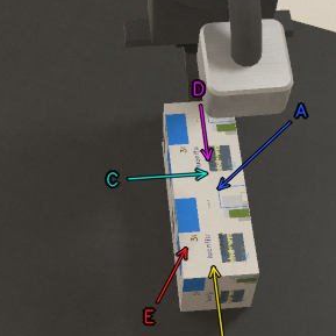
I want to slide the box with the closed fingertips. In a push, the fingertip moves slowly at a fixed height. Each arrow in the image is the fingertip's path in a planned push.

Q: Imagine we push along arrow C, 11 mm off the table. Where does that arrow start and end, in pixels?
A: From (128, 178) to (206, 173)

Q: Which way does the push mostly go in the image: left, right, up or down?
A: right

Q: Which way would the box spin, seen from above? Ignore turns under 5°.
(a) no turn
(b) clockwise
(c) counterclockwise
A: b
